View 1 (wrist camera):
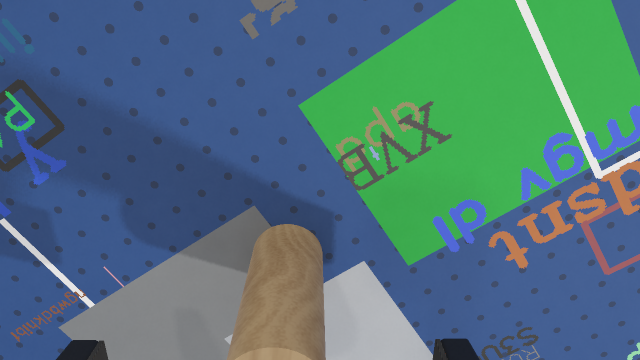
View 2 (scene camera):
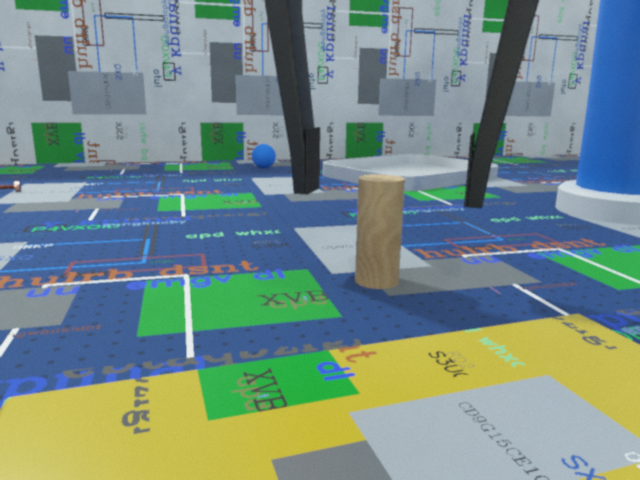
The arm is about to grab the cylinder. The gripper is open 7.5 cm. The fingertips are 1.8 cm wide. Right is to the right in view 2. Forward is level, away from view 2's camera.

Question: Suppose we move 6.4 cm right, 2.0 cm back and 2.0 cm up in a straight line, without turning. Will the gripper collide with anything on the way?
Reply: Yes
